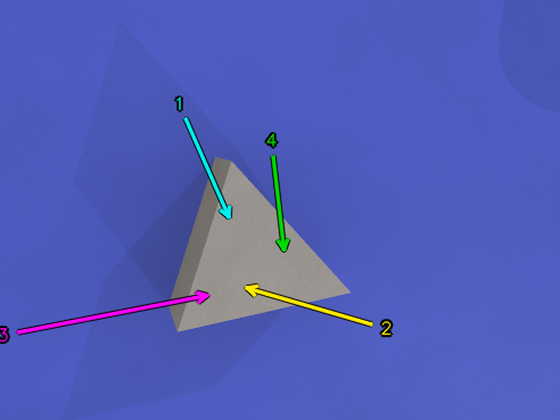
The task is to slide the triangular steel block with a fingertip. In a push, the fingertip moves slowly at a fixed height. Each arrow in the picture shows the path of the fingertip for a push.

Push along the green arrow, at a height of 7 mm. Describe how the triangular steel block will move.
It slides, and turns clockwise by about 20° (seen from above).
